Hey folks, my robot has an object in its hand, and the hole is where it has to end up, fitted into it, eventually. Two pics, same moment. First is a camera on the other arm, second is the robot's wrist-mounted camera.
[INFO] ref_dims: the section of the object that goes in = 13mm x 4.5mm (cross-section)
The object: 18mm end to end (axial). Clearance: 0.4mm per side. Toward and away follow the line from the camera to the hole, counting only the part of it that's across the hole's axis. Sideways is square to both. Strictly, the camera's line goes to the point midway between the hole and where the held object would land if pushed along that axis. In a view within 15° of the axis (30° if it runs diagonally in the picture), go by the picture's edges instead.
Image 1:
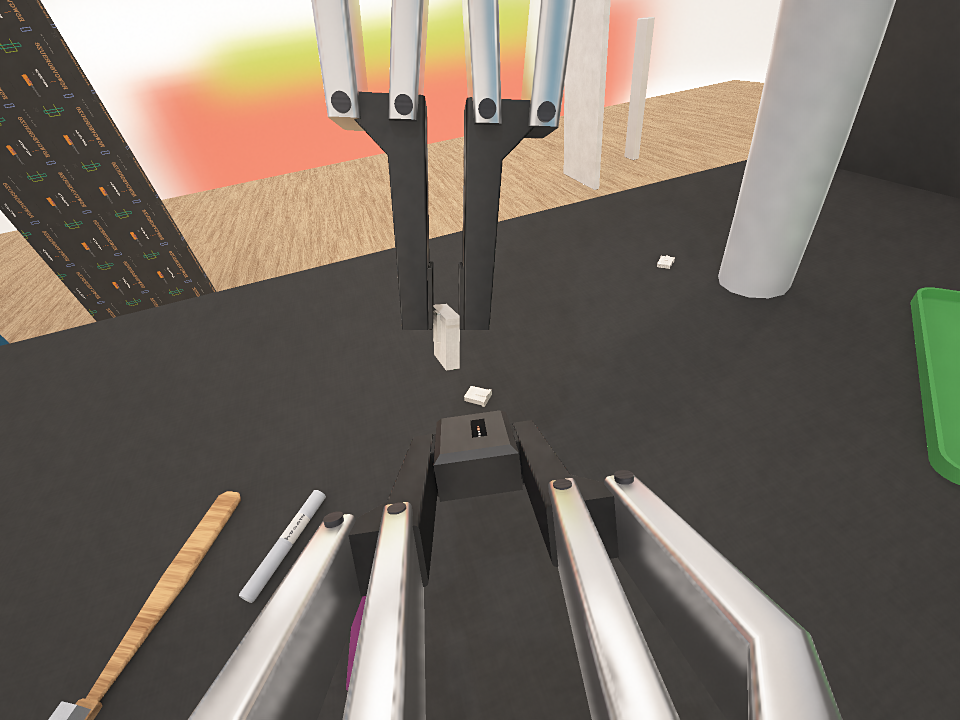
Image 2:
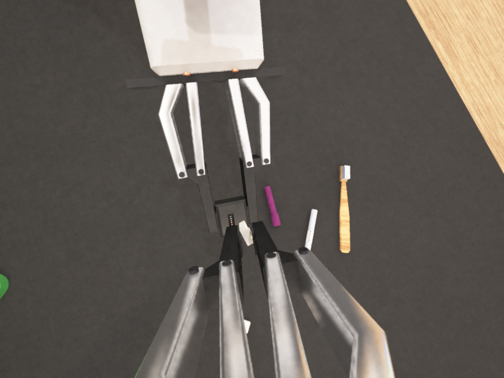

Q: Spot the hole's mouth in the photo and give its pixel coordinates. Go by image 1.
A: (478, 427)

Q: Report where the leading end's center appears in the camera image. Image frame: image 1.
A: (446, 361)

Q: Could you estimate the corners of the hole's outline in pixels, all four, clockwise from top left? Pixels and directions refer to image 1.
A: (470, 420), (484, 418), (487, 435), (472, 437)

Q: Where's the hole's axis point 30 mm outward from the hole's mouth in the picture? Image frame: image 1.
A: (467, 346)

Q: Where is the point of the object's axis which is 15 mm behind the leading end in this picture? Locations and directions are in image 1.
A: (446, 319)

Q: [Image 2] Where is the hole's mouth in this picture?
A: (231, 221)

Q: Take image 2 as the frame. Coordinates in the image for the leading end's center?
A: (245, 228)

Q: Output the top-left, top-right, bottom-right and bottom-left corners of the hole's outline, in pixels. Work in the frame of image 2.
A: (227, 214), (233, 213), (235, 227), (229, 228)

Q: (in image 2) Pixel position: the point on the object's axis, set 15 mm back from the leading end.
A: (246, 234)

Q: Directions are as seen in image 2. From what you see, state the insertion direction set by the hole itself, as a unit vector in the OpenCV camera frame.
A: [-0.23, -0.20, 0.95]

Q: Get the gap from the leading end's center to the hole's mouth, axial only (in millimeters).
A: 26 mm

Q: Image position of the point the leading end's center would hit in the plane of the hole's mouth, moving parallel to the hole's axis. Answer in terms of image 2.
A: (239, 217)

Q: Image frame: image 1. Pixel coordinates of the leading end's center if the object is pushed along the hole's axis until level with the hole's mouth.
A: (456, 432)

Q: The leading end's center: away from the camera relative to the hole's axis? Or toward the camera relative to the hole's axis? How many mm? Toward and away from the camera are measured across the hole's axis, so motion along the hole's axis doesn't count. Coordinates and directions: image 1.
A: toward, 1 mm

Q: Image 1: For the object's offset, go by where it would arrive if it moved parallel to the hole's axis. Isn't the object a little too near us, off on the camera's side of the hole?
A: Yes

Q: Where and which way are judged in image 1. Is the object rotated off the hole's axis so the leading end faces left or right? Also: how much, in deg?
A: left, 8 deg

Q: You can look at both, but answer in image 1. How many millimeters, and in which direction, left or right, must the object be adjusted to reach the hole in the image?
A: 8 mm, right

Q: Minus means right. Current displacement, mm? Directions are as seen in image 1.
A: 8 mm

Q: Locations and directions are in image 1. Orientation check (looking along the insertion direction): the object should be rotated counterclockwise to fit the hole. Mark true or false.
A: False

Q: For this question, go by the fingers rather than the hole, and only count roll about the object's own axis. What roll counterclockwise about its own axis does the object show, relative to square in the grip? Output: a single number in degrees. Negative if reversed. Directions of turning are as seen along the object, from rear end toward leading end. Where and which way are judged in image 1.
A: 18

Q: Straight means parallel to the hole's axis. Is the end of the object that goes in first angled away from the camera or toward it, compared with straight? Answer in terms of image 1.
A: away

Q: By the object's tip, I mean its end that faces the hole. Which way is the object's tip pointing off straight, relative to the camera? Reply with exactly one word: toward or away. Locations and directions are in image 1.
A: away

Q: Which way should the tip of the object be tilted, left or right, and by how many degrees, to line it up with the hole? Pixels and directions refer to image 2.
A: Left, 6 degrees
